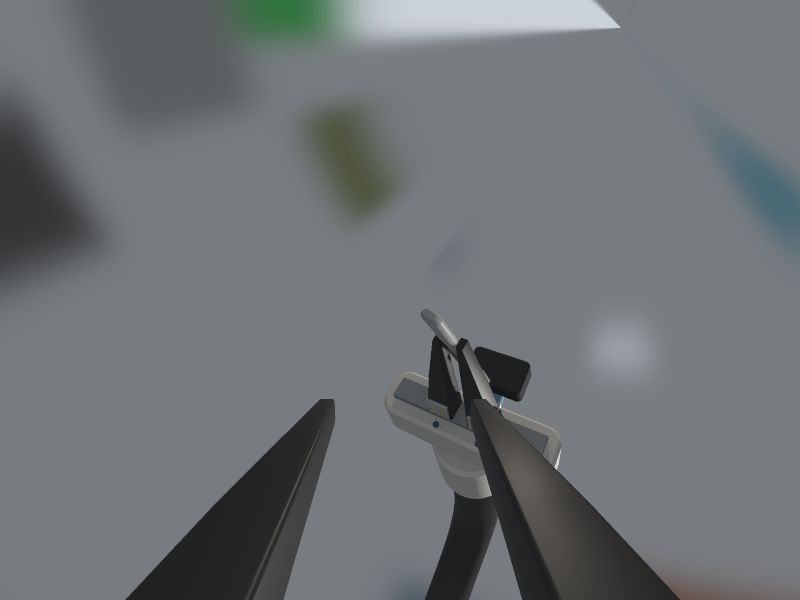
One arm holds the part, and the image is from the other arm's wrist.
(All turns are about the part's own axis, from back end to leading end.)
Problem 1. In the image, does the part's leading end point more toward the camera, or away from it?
toward
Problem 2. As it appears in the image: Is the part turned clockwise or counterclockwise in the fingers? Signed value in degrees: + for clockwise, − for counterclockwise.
+15
